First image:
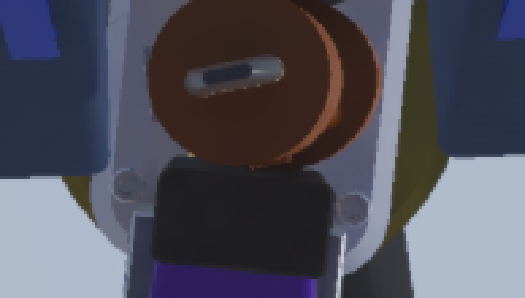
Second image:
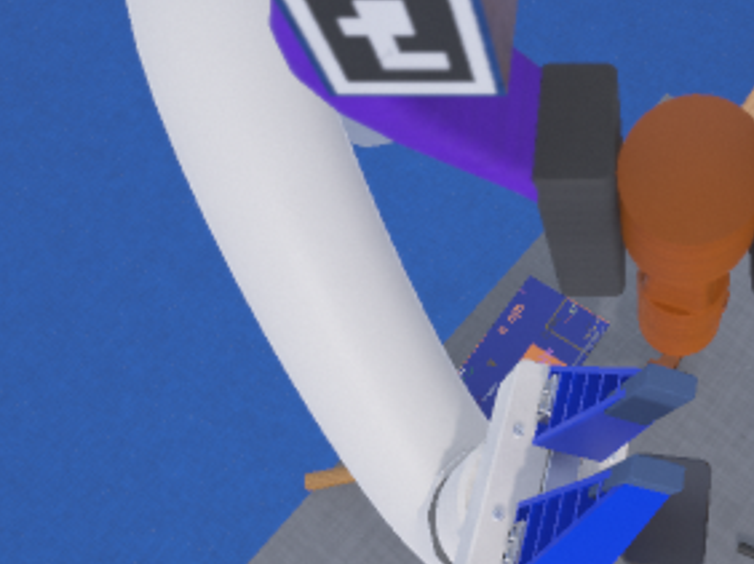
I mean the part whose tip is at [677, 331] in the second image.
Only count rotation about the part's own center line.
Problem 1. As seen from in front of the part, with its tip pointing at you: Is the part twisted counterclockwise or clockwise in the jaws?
counterclockwise

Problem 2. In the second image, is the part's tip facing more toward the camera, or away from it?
away

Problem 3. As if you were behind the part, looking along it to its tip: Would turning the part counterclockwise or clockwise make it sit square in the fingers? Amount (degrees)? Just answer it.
18° counterclockwise
